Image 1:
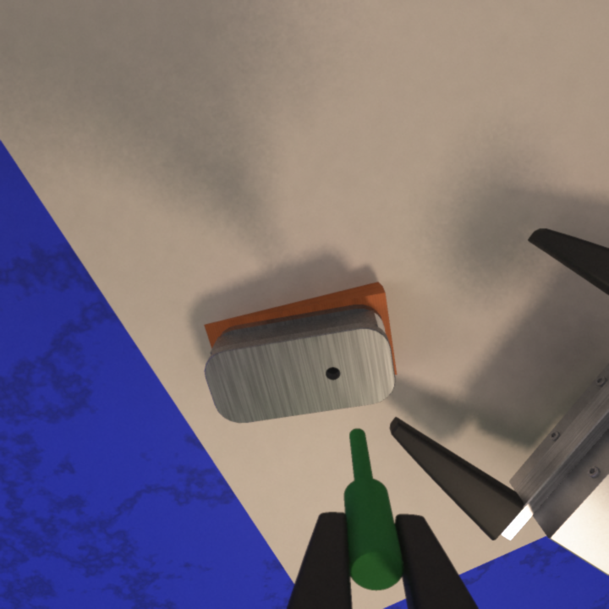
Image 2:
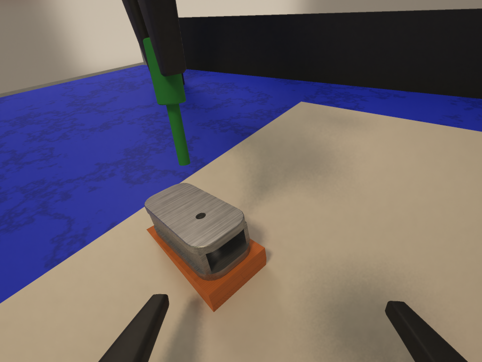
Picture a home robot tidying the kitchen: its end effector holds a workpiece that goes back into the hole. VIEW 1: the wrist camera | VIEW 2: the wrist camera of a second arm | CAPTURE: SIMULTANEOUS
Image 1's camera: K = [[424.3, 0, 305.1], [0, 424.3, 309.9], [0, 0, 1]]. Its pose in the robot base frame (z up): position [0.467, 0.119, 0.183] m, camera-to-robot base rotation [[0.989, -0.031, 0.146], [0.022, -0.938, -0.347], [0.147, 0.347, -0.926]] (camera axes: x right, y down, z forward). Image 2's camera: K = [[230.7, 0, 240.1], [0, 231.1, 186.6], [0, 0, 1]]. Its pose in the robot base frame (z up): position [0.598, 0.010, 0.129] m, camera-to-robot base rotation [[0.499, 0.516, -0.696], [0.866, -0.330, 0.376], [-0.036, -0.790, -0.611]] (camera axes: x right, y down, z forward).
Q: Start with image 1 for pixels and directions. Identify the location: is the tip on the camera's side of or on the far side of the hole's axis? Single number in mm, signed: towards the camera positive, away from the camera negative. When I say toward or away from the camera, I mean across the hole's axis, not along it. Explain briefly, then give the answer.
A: Image 1: tip at (357, 435), hole at (333, 373)
Image 2: tip at (184, 163), hole at (200, 215)
Let g be the gap along the axis, d the offset away from image 1's camera, and s the offset to the right in image 1
s ≈ 6.9 mm
In image 1 it looks 20.3 mm out along the axis: 0.52 g + 0.86 d - 0.03 s = 20.3
In image 2 it looks 26.0 mm out along the axis: 0.83 g - 0.17 d - 0.53 s = 26.0
Solving: g = 36.1 mm, d = 2.0 mm
Final answer: -2.0

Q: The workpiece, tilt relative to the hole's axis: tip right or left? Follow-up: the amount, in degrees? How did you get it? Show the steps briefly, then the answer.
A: Tip at (357, 435)
50 mm back along its center line: (376, 570)
If it were straight, that would be at (375, 585)
The difference has a component of 2.4 px right
At about 4.64 px/mm, that's 2.4 / 4.64 = 0.5 mm
Its back end leans asin(0.5 / 50) = 1° that way, so its tip points left
Final answer: 1° left

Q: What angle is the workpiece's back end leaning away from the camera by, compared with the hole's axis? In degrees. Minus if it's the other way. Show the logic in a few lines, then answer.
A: If it were straight, the workpiece would be seen about 39° from end-on
It's seen about 34° from end-on
Its back end leans 39 - 34 = 5° towards the camera, so its tip points away from the camera
Final answer: -5

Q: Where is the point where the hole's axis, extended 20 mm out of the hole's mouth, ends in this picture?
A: (334, 402)

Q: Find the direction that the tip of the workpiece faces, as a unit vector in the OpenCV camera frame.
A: [0.03, -0.30, 0.95]

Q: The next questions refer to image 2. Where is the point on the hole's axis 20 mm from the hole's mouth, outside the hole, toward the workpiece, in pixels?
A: (191, 186)

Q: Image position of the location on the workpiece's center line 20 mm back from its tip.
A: (175, 120)

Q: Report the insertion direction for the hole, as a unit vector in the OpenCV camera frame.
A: [0.16, 0.86, 0.49]

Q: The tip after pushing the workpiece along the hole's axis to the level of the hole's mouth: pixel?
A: (203, 222)

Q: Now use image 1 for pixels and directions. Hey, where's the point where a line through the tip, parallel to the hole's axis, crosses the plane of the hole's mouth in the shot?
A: (350, 376)

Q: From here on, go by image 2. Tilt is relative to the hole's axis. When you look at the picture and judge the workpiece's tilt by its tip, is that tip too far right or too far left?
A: The tip is too far left.

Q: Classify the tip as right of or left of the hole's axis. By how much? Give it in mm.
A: 0.1 mm right
